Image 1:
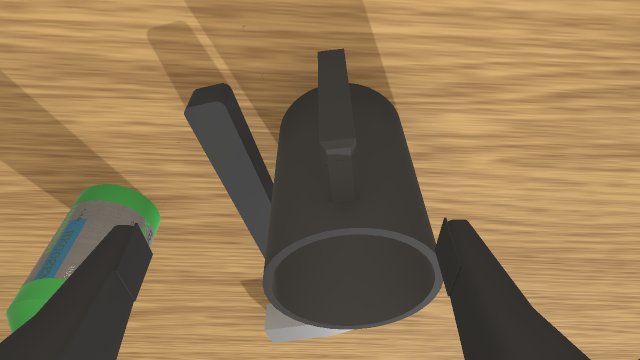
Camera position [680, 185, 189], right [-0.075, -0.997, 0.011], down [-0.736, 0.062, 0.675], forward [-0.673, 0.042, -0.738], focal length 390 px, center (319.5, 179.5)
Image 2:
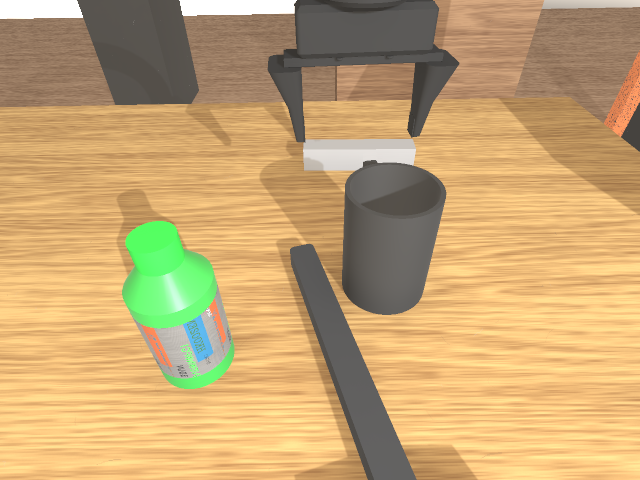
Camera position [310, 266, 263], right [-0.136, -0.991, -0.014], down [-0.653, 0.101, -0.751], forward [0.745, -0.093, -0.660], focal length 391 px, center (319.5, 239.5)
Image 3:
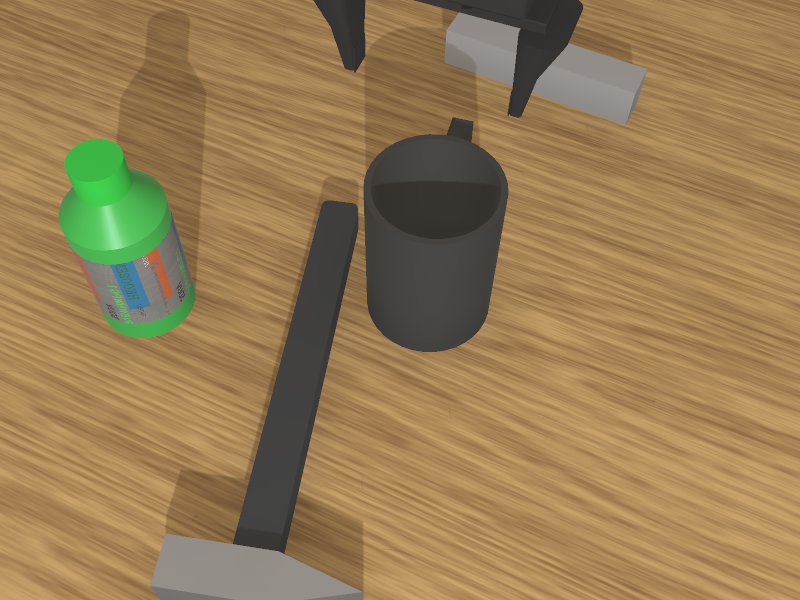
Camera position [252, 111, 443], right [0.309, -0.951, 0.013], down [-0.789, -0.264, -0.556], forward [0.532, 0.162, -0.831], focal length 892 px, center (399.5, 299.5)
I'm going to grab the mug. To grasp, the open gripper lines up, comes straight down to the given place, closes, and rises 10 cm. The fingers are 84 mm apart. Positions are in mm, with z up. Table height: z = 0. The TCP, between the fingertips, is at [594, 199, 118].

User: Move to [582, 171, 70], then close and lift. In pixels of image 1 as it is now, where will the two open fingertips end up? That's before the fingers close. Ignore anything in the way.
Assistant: [265, 157] and [478, 153]

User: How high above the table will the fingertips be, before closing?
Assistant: 70 mm

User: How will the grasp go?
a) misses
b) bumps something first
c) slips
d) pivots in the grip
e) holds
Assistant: e

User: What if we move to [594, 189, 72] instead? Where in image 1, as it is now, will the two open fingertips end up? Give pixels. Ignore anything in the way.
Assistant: [208, 141] and [434, 137]

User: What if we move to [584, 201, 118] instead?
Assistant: [151, 260] and [427, 255]
